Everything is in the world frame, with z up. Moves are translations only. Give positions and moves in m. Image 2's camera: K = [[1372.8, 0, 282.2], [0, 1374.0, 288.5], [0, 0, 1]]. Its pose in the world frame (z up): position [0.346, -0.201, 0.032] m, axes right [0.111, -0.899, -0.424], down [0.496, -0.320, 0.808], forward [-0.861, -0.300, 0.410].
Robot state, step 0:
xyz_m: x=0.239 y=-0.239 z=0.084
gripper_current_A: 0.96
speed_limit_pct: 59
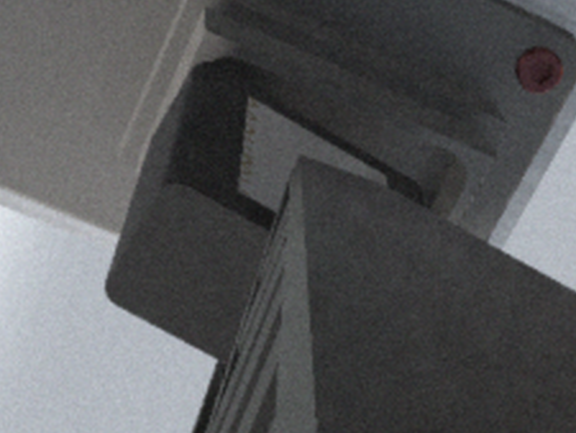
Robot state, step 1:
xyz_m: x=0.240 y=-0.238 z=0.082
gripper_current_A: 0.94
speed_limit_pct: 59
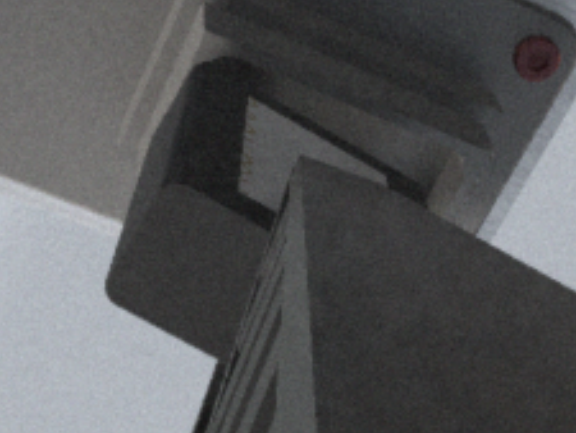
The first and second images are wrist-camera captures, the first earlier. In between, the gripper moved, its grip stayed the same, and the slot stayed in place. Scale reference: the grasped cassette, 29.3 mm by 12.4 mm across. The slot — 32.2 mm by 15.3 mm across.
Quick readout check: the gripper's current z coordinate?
0.082
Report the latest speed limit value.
59%
